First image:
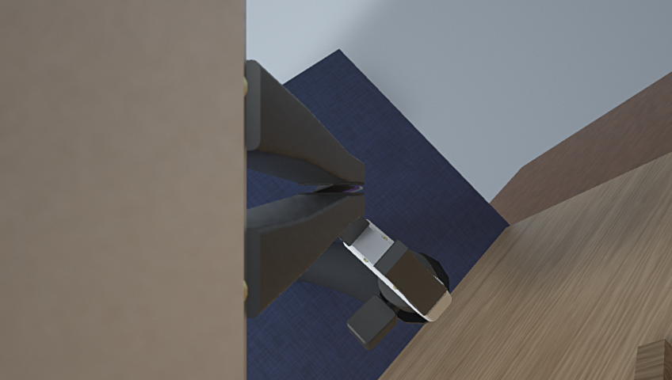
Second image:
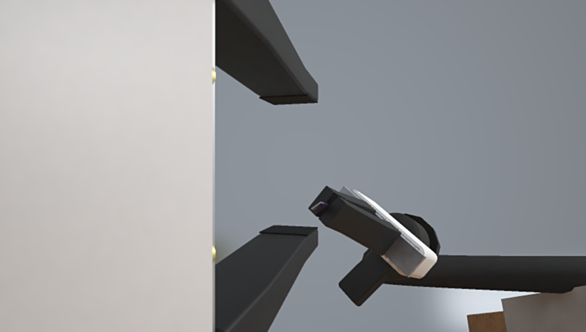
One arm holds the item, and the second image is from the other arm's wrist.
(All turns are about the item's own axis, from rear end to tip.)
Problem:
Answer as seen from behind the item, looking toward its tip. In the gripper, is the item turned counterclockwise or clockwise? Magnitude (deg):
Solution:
counterclockwise, 18°
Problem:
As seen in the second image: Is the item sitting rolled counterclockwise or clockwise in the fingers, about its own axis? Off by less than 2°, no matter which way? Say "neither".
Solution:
clockwise
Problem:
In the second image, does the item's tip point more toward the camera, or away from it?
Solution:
toward
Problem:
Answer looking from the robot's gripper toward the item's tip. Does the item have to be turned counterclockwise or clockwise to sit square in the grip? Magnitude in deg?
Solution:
clockwise, 18°
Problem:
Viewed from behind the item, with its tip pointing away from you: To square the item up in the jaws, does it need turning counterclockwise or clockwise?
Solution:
clockwise
